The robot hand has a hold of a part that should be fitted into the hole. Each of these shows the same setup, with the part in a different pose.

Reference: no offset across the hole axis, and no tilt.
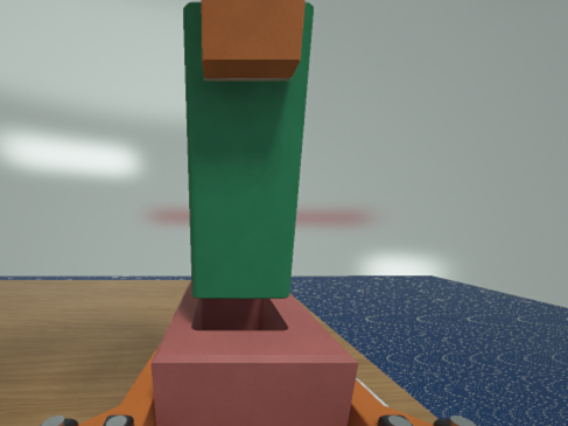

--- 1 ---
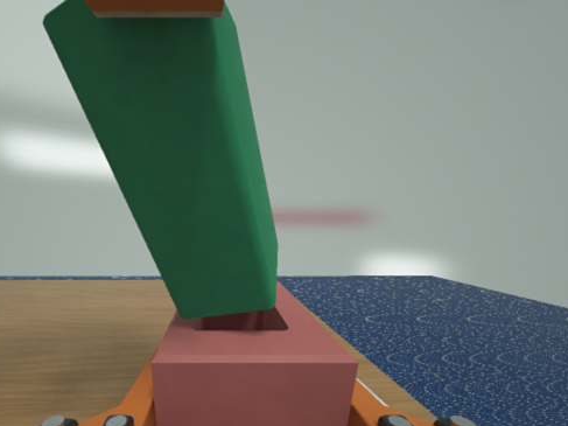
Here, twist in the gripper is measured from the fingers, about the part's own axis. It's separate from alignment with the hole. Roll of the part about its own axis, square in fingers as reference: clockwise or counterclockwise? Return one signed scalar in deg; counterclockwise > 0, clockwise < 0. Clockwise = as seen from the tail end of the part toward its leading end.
-17

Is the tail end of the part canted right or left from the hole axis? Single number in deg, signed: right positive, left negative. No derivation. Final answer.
-16

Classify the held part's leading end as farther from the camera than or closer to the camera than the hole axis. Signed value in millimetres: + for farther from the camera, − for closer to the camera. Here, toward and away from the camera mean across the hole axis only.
-5.1

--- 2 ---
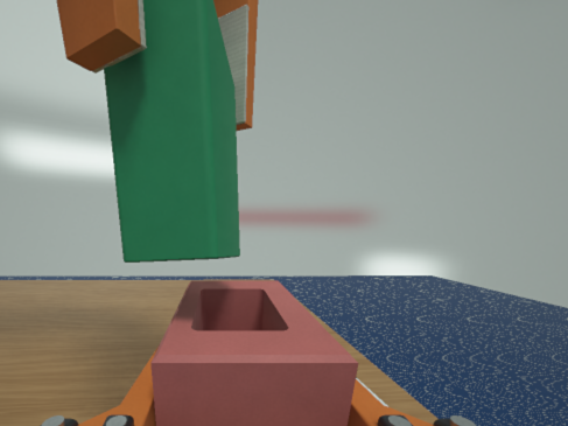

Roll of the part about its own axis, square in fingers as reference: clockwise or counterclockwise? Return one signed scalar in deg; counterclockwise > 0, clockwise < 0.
19

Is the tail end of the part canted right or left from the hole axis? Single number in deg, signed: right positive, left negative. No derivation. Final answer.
-2

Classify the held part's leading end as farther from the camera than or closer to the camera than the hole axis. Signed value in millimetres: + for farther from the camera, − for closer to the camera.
-0.1

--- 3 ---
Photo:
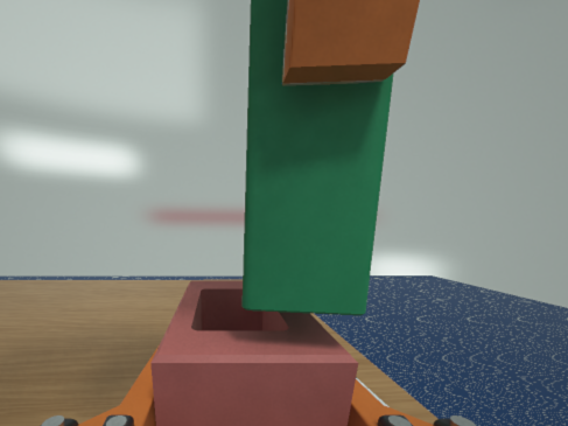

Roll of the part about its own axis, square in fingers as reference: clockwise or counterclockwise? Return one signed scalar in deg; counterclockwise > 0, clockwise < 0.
-5

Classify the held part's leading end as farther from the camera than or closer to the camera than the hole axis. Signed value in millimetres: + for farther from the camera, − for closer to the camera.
-11.7

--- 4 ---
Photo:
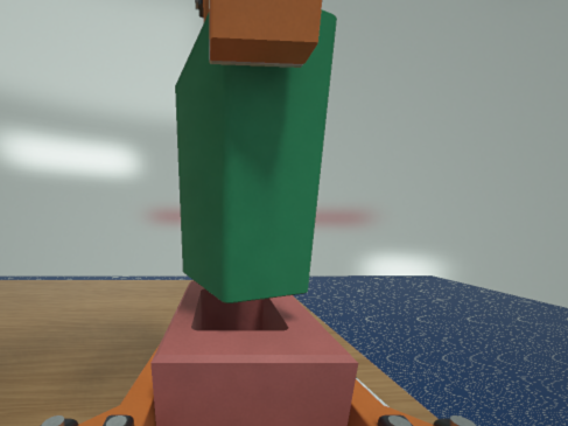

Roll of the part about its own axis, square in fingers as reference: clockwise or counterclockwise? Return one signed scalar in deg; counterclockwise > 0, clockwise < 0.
18

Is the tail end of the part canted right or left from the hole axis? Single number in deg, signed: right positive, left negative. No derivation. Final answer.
0

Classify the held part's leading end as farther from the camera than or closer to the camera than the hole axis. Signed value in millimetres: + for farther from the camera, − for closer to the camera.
-2.6

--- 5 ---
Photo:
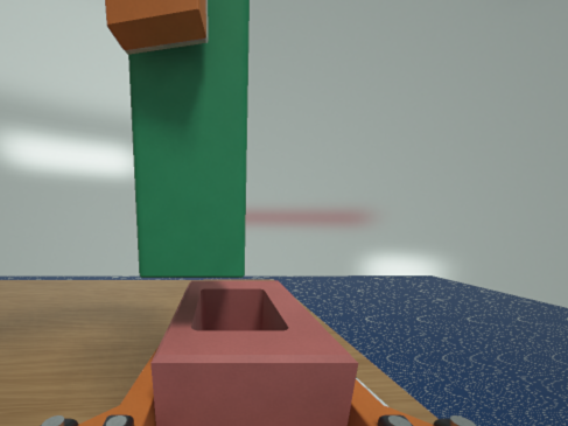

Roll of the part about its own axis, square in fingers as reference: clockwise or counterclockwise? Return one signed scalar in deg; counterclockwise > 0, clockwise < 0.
11

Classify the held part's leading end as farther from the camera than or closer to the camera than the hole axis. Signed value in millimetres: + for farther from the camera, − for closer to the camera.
-4.1

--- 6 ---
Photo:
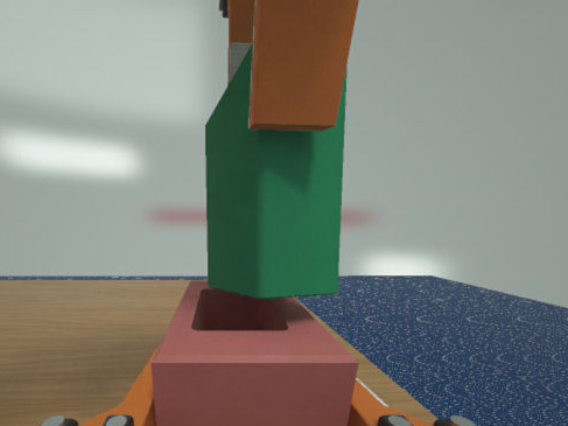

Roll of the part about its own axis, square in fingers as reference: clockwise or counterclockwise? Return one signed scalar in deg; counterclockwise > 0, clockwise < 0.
17

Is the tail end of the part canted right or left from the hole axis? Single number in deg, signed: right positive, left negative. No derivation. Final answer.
-2

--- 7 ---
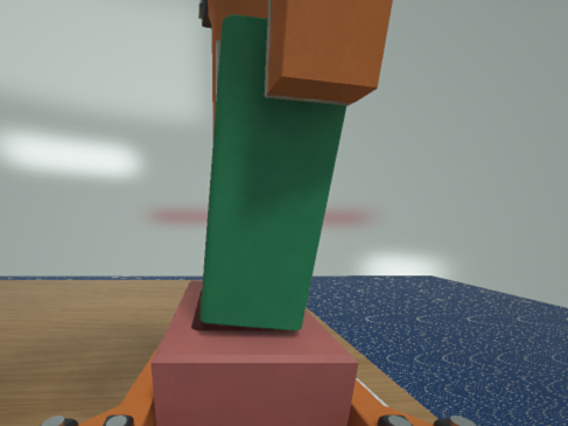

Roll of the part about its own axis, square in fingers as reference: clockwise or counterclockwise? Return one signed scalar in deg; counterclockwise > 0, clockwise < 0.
-11

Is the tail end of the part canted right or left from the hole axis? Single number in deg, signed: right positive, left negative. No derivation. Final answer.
5

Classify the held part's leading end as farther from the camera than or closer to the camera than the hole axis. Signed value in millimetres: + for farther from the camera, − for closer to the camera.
-5.9
